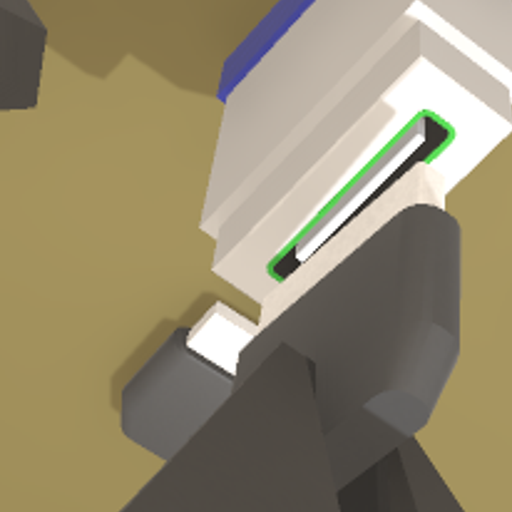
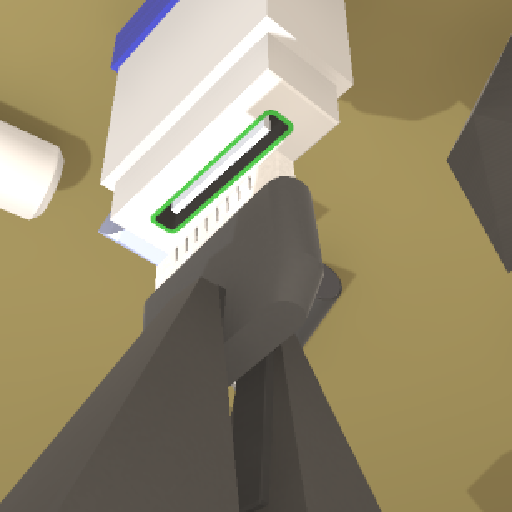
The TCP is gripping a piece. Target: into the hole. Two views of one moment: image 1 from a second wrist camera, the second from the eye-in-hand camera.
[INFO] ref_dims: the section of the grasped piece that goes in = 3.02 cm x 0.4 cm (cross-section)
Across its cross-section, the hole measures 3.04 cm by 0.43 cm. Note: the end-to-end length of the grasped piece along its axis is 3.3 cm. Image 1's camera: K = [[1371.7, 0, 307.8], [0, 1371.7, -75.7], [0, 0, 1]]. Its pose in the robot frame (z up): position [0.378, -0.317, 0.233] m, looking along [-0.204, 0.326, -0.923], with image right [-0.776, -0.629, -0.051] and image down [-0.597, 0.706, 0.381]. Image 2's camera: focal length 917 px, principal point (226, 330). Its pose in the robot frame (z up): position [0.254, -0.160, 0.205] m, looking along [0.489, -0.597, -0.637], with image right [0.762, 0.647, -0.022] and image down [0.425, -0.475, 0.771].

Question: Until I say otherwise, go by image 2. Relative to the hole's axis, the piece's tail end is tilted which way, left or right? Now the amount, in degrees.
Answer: right, 3 deg
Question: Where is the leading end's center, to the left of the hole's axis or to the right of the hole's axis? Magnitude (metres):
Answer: right, 0.0008 m
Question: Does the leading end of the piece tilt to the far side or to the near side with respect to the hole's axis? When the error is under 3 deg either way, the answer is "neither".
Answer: far side
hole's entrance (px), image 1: (358, 202)
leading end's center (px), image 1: (351, 240)
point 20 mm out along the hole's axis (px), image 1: (355, 304)
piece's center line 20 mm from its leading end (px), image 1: (337, 368)
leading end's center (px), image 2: (221, 217)
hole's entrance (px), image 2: (218, 175)
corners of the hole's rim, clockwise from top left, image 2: (153, 219), (270, 112), (290, 127), (172, 231)
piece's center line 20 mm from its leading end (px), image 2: (225, 300)
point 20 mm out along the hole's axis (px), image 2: (214, 262)
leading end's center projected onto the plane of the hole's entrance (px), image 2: (222, 179)
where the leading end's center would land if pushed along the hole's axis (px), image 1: (352, 197)
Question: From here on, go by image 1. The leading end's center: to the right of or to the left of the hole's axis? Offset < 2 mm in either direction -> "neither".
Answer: neither
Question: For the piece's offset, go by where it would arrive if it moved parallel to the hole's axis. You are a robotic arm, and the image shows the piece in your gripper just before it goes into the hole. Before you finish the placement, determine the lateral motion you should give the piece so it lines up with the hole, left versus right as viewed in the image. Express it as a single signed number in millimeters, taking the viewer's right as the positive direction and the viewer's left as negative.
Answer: +0.8 mm
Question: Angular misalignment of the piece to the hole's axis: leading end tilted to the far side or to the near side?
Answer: near side
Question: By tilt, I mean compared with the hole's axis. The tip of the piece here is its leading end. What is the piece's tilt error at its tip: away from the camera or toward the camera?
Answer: The tip is off by 7° toward the camera.
